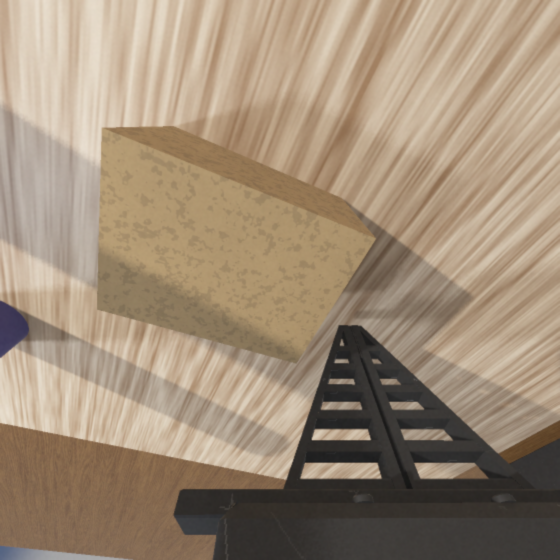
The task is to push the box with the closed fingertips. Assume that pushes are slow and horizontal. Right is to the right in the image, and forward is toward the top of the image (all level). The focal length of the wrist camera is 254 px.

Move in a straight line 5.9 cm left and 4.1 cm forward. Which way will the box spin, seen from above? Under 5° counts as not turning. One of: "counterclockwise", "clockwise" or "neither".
clockwise

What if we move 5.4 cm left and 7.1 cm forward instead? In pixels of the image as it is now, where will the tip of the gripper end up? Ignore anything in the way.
(233, 189)

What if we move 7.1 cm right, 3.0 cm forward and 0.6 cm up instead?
(521, 288)

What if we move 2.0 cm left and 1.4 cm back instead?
(309, 348)

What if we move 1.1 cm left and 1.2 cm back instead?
(326, 344)

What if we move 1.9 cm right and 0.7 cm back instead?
(382, 338)

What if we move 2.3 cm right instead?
(393, 328)
